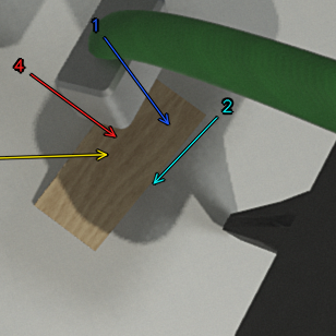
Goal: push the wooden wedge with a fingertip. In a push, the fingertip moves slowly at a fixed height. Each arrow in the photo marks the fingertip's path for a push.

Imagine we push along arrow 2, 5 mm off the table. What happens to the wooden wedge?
It slides along with almost no turn.
